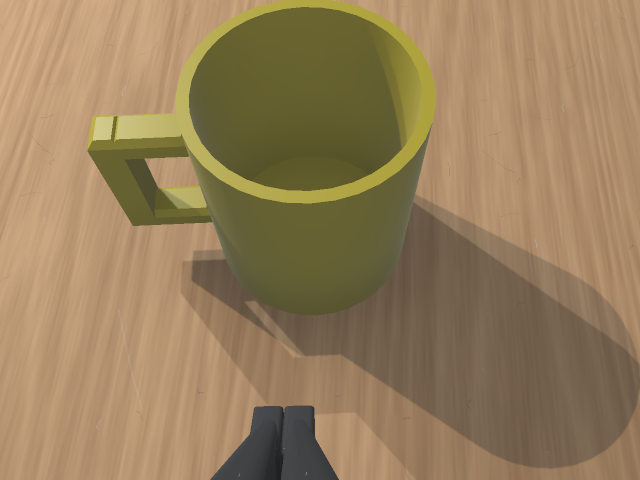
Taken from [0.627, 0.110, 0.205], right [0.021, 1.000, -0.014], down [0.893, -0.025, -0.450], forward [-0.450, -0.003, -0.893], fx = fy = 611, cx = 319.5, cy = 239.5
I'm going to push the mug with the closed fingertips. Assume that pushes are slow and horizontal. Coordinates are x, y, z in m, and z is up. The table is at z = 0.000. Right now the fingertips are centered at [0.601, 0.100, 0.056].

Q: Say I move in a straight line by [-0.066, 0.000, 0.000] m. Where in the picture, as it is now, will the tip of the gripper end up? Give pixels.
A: [285, 189]

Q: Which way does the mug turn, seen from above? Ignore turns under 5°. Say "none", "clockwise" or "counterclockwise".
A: none

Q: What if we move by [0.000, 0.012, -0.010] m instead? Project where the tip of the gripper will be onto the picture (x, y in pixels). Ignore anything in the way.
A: [334, 432]

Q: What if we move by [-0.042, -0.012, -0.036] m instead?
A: [256, 313]
